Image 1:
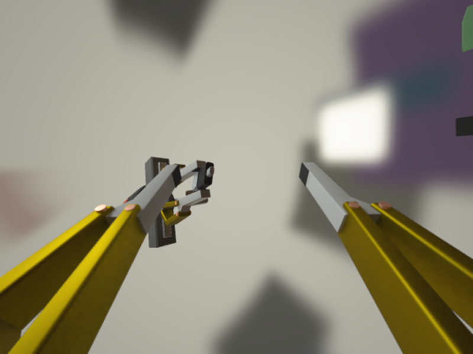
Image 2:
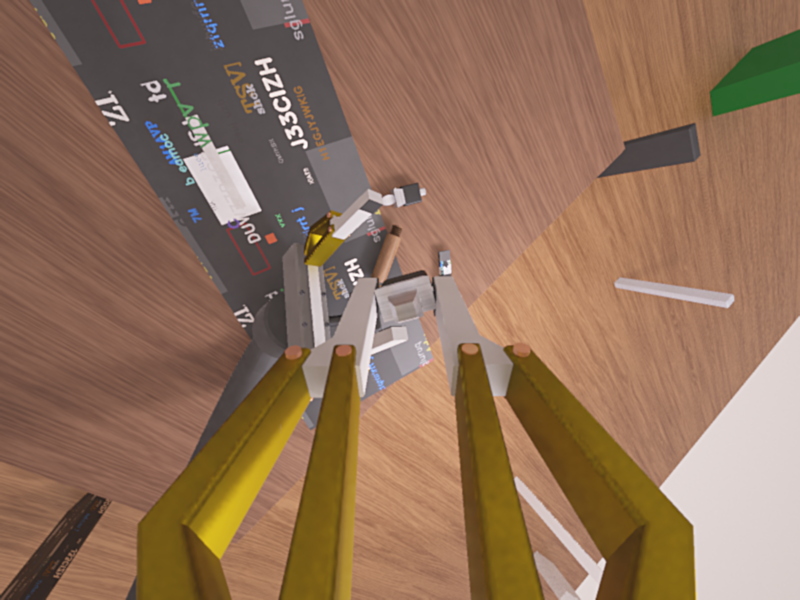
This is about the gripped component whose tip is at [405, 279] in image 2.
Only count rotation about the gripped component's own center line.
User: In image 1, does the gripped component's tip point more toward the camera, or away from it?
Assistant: toward
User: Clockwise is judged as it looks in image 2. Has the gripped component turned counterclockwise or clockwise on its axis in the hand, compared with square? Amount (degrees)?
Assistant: counterclockwise, 14°
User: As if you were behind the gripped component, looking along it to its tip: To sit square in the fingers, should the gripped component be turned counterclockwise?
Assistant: no
